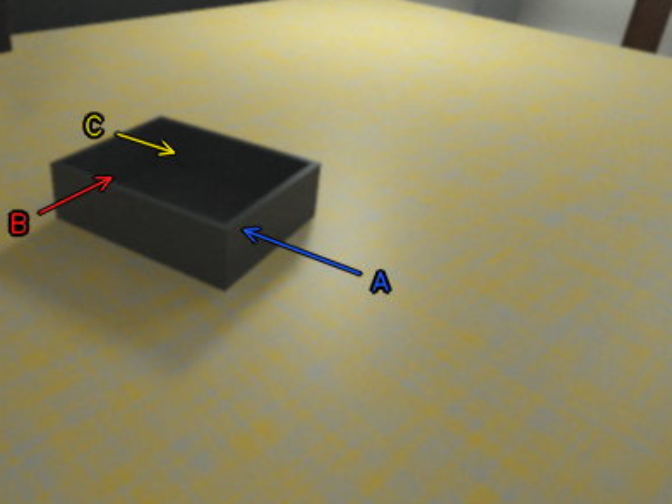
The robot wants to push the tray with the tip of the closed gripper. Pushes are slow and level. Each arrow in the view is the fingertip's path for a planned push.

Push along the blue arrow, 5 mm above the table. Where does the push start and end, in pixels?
From (359, 273) to (244, 230)

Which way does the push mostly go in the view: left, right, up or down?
left

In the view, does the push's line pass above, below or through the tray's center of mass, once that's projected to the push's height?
Through it

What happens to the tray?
It slides along with almost no turn.
